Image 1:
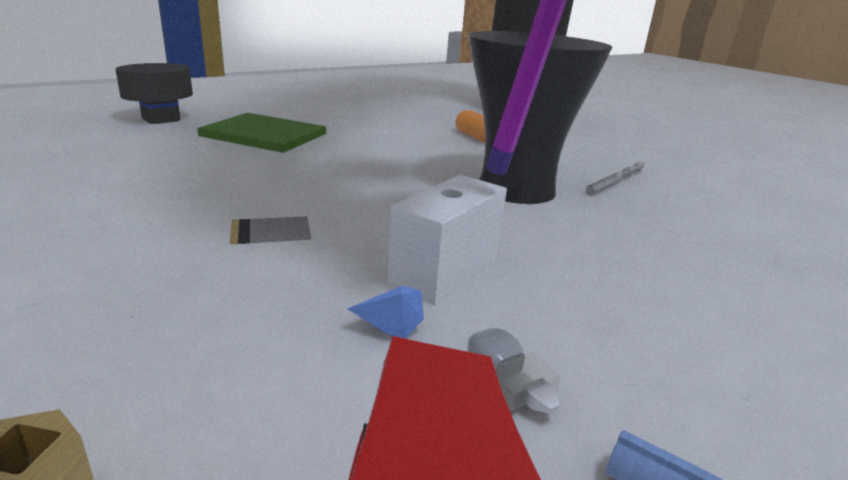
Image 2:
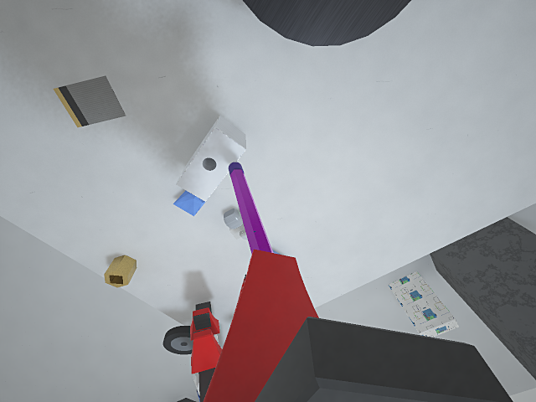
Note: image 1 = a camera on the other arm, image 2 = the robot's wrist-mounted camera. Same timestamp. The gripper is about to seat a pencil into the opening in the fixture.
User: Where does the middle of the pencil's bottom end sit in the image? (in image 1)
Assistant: x=495, y=170

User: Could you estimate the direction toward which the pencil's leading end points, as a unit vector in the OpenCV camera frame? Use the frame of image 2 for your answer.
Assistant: [-0.26, -0.56, 0.79]

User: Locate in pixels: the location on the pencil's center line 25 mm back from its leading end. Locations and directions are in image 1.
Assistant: x=513, y=119

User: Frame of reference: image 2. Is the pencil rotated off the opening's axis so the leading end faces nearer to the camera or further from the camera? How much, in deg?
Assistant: 1 deg nearer

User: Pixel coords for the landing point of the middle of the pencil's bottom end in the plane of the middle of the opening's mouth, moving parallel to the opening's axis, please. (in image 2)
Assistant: x=235, y=161

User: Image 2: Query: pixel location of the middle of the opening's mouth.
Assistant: x=209, y=164

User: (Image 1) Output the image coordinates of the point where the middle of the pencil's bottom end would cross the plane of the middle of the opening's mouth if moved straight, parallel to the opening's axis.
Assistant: x=492, y=194

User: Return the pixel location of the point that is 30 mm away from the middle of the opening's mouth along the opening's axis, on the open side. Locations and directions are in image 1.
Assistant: x=457, y=130

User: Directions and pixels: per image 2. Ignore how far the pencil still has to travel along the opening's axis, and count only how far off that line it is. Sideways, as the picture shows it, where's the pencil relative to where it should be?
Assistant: Too far right

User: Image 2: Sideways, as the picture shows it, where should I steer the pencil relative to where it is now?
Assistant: Further left

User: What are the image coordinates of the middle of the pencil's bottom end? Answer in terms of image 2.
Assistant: x=234, y=167

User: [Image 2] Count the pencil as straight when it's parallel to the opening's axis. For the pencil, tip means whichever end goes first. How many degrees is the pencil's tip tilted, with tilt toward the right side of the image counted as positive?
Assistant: -11°

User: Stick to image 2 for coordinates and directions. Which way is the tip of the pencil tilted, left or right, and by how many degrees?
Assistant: Left, 11 degrees

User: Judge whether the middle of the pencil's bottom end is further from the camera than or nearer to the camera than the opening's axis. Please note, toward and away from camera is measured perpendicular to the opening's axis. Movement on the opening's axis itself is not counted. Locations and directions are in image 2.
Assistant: Nearer

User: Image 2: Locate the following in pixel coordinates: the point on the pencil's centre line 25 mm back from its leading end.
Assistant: x=240, y=185

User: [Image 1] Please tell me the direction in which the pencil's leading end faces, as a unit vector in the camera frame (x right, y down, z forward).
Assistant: [-0.24, 0.84, 0.49]

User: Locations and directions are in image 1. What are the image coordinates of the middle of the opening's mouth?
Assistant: x=451, y=193

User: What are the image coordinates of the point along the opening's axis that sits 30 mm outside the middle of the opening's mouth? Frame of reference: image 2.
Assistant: x=203, y=182

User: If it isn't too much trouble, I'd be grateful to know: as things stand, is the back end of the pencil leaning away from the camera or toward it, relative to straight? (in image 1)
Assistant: Toward

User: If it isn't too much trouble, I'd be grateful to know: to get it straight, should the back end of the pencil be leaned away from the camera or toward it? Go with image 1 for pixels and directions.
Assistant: Away
